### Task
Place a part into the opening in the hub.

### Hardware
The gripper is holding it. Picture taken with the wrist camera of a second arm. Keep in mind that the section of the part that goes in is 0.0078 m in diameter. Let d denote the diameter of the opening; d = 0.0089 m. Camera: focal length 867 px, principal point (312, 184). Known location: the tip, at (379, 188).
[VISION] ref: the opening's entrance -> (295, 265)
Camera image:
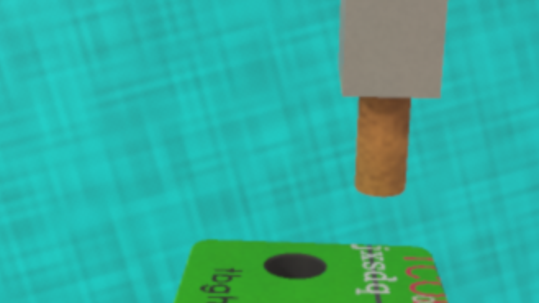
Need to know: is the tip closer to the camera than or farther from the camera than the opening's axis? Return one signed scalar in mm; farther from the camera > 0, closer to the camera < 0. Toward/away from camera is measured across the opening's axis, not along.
7

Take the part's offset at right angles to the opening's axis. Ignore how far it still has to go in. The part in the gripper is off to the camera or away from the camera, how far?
Away from the camera, 7 mm.

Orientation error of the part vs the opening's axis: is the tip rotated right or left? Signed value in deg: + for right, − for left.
1

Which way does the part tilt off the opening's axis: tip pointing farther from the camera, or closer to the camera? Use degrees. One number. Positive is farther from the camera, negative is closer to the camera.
1

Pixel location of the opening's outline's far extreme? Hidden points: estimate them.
(297, 253)

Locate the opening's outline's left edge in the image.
(265, 264)

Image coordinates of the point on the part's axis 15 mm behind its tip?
(385, 93)

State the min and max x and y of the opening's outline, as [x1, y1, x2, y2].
[265, 253, 324, 278]

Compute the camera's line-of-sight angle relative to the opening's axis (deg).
66

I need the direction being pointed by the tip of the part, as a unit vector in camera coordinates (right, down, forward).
[-0.02, 0.94, 0.34]

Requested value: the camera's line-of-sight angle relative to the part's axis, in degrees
70

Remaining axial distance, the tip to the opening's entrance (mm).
11 mm

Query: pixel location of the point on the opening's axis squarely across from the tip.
(297, 198)

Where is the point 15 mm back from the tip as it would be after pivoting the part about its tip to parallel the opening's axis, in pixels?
(386, 92)

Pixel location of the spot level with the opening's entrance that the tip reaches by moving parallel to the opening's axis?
(375, 252)
